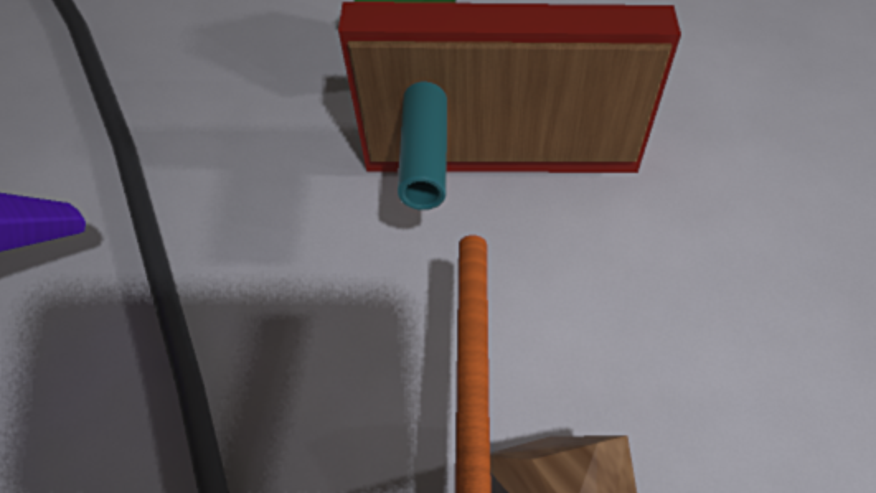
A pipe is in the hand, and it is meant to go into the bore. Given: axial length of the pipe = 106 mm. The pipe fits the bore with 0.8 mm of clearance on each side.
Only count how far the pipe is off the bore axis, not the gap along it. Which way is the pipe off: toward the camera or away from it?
Toward the camera, 1 mm.
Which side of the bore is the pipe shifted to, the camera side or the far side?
The camera side, 1 mm.
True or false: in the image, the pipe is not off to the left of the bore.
True
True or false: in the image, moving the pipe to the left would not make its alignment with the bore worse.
True
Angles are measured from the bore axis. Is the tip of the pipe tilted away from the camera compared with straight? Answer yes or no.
yes
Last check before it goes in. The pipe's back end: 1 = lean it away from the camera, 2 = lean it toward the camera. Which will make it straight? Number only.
1
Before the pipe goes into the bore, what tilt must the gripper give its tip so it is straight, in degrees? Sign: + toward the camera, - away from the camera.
+3°
